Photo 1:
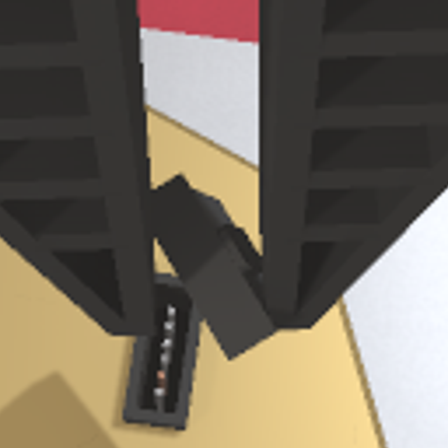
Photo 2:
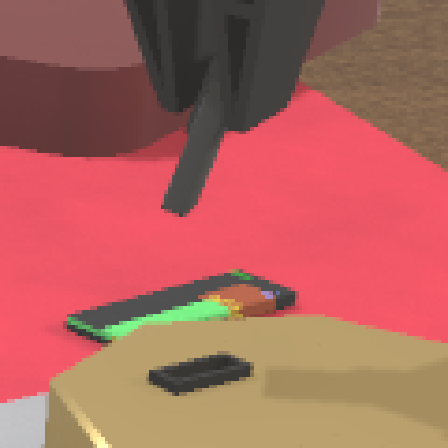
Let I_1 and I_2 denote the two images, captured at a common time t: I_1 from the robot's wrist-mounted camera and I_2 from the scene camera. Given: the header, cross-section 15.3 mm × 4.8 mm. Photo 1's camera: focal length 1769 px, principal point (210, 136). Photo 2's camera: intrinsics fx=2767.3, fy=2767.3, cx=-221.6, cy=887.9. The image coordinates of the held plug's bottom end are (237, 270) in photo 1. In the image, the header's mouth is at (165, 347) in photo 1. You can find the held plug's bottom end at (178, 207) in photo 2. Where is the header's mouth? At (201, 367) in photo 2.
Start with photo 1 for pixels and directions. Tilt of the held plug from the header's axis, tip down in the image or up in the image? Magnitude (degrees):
Up, 16.0°
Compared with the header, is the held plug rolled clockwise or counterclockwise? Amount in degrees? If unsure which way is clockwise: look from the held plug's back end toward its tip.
Counterclockwise, 38.6°
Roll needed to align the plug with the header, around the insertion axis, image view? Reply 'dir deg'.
cw 38.6
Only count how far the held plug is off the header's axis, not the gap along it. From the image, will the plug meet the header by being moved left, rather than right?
Yes
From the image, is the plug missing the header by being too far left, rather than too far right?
No
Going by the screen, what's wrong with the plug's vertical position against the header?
It's high
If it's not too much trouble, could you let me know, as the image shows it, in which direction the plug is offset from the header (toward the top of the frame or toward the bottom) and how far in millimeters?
Toward the top of the frame, 1 mm
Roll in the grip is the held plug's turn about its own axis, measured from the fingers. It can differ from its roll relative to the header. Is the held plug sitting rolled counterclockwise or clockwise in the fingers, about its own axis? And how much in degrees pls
Counterclockwise, 29.4°
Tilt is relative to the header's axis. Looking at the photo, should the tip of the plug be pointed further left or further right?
It should be pointed further left.
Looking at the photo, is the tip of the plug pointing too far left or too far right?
It's pointing too far right.
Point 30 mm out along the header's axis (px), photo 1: (161, 273)
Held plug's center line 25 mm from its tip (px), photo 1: (207, 266)
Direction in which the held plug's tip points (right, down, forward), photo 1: [0.12, 0.09, 0.99]
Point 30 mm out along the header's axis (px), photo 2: (218, 201)
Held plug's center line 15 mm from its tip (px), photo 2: (211, 124)
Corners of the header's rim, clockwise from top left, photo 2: (159, 371), (224, 355), (242, 363), (177, 379)
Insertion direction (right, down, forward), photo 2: [-0.02, 0.85, 0.52]
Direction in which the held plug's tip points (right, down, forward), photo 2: [-0.31, 0.85, 0.42]
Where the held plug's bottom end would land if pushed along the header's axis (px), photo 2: (163, 356)
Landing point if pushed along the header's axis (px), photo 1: (231, 337)
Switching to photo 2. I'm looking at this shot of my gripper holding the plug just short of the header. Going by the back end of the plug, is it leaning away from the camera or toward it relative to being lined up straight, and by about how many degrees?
Away from the camera, 7.7°
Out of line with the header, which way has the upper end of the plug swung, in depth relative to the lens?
Away from the lens
